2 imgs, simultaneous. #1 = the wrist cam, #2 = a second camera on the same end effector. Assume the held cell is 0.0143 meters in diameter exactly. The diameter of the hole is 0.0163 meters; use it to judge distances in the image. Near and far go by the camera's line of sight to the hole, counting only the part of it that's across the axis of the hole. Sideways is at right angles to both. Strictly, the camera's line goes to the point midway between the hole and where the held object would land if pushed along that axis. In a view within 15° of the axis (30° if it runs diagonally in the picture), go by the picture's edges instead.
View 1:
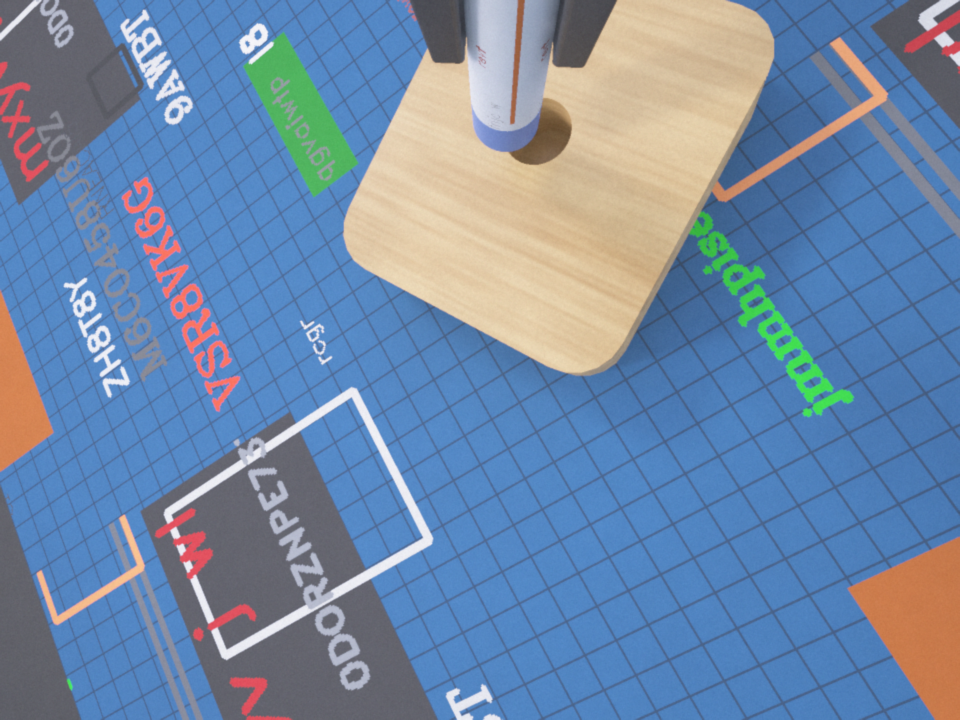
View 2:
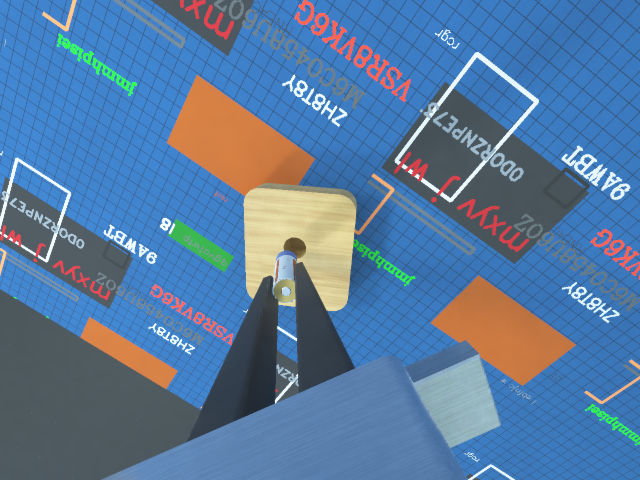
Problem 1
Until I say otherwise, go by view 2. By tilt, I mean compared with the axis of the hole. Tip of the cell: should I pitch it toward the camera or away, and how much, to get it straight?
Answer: Toward, 12°
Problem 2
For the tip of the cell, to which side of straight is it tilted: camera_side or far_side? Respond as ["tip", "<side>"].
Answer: ["tip", "far_side"]
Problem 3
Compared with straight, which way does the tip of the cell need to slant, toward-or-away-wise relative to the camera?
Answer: Toward the camera
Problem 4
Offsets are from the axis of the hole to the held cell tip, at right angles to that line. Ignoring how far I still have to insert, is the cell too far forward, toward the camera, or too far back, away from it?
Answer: It's too far back.
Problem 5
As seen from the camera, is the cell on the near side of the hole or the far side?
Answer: far
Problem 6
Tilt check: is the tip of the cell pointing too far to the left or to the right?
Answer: left
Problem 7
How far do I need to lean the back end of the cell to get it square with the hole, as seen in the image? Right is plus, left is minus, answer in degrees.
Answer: -9°
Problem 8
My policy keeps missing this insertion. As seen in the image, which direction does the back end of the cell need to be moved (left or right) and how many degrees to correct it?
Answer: Left, 9 degrees
